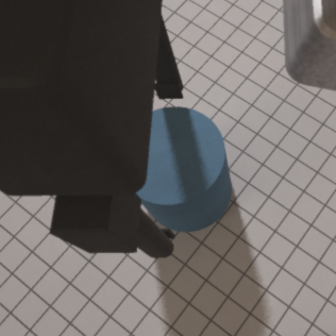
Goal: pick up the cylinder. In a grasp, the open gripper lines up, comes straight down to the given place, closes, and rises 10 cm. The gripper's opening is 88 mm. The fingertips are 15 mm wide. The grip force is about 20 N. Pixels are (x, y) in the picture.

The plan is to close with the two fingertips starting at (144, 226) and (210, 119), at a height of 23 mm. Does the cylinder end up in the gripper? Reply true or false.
true
